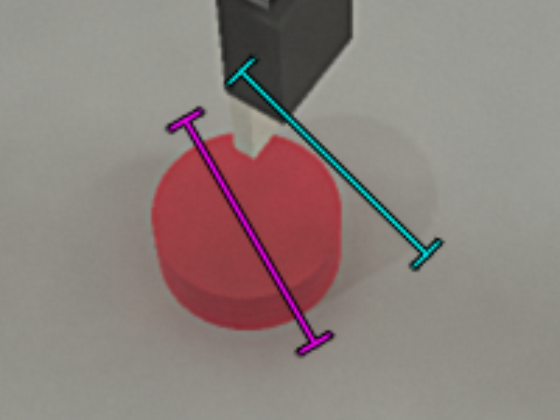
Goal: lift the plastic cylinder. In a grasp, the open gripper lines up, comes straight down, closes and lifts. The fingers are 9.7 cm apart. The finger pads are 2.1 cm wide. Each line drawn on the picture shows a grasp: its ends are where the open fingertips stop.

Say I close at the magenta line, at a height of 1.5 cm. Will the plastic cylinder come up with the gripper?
Yes
